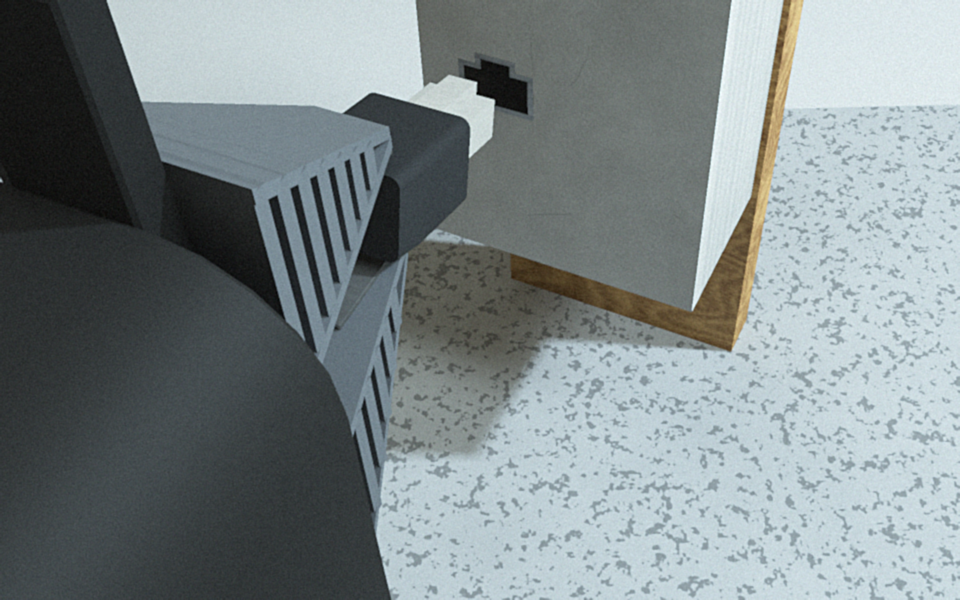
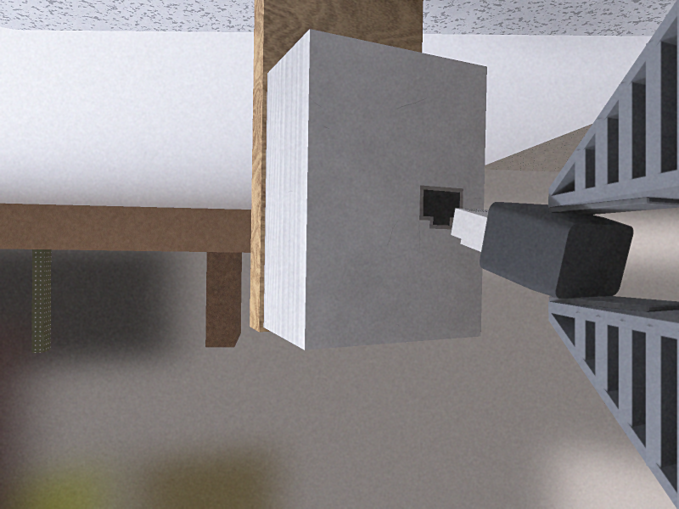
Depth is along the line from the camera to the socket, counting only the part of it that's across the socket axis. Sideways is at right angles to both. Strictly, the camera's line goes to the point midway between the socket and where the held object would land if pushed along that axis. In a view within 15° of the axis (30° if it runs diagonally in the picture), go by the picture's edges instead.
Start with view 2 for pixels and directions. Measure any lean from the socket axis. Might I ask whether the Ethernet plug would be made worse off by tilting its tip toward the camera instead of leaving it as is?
No

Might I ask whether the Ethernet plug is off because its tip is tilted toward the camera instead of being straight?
No

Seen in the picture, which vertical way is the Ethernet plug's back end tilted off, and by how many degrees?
Down, 14°

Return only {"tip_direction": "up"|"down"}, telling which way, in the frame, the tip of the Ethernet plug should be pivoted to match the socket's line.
{"tip_direction": "down"}

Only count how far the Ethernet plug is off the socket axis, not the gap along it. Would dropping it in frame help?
No

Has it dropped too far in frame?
Yes

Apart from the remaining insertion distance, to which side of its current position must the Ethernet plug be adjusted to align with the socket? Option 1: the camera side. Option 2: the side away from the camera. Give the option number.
2

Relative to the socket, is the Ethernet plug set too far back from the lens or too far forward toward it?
Too far forward toward the lens, 0.9 mm.
